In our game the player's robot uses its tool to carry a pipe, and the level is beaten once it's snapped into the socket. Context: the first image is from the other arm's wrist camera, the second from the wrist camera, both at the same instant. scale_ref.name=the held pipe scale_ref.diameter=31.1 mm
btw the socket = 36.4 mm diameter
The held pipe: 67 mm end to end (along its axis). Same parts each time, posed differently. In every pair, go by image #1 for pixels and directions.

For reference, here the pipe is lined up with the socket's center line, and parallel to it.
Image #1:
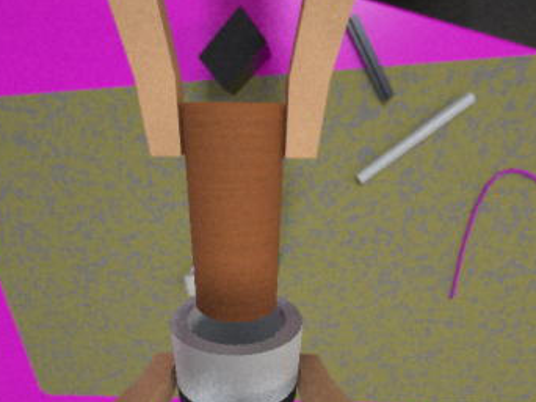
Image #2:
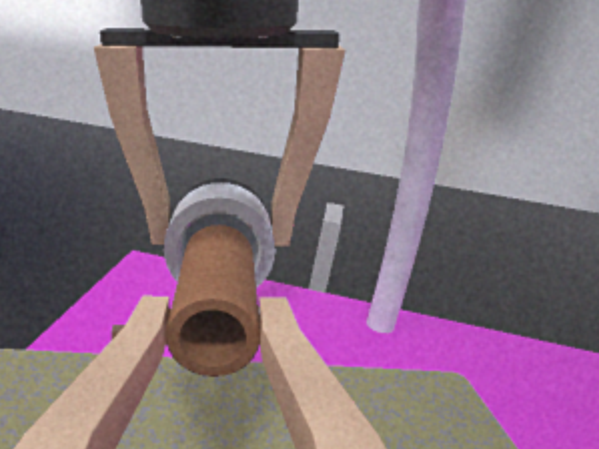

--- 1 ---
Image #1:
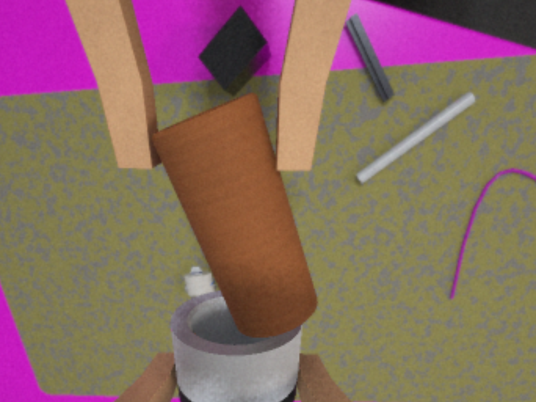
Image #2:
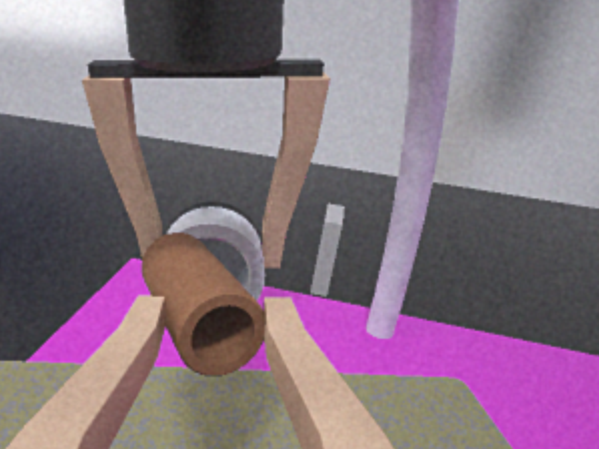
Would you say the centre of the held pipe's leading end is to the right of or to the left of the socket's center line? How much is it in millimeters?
right, 15 mm

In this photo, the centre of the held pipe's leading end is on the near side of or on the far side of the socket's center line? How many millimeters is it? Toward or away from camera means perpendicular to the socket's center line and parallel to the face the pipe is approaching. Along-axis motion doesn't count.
near side, 9 mm

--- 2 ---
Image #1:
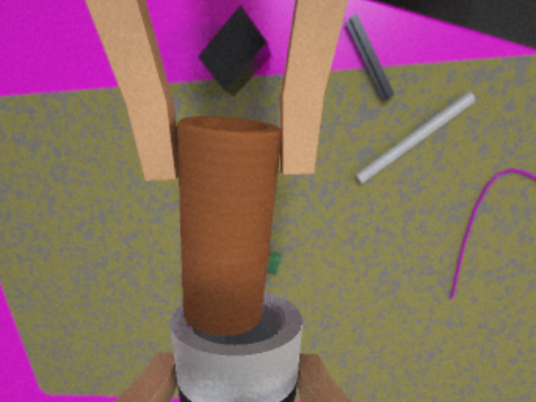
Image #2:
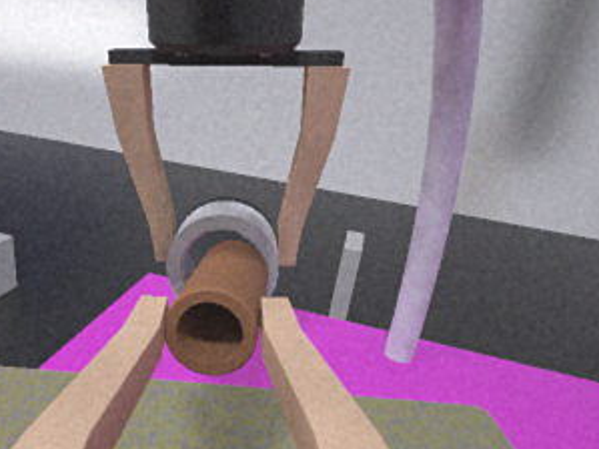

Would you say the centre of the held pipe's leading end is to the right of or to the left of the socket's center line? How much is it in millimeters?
left, 6 mm

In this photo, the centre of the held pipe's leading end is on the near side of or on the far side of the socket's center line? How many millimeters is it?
far side, 1 mm

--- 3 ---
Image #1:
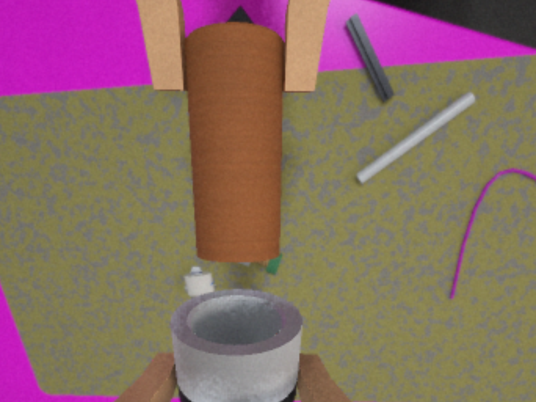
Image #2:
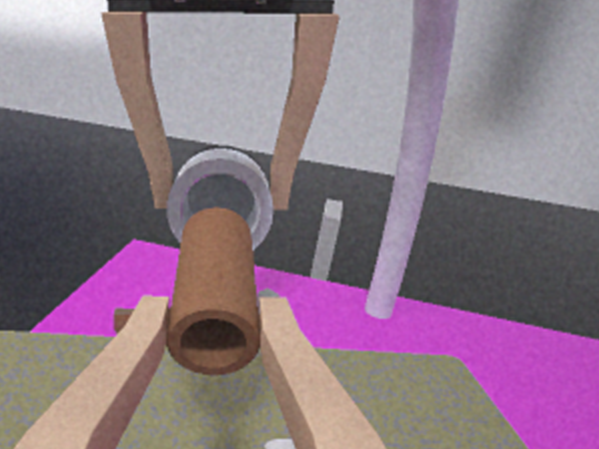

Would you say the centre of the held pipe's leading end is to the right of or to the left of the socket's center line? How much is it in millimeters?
right, 1 mm

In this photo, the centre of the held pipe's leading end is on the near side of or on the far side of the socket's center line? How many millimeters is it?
far side, 5 mm

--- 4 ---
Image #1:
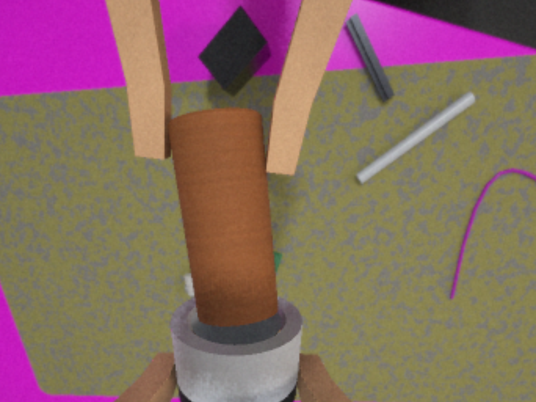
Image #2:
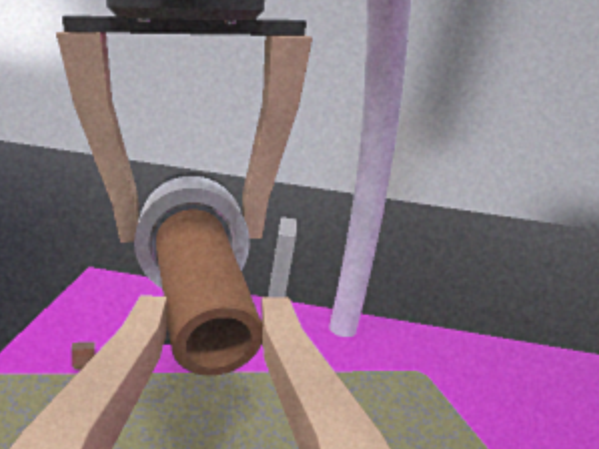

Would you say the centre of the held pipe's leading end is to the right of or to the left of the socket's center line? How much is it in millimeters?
right, 1 mm

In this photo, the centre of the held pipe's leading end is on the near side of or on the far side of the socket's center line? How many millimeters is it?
near side, 3 mm

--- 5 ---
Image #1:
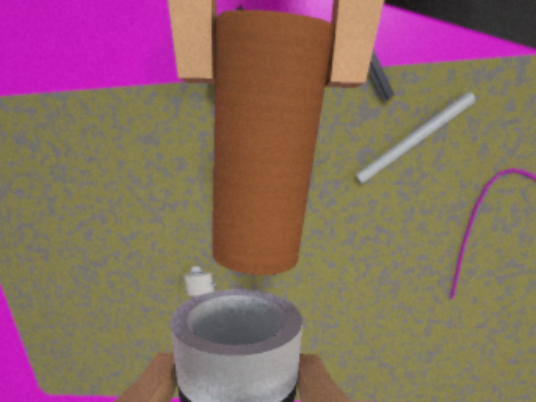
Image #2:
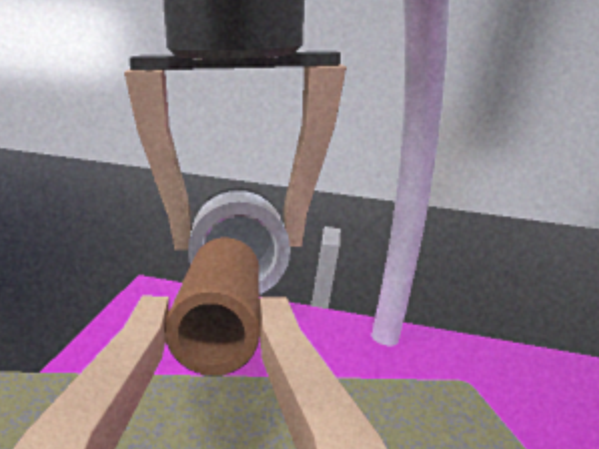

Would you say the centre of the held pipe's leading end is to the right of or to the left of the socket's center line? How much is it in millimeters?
right, 7 mm

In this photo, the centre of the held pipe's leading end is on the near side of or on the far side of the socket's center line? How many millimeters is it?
0 mm
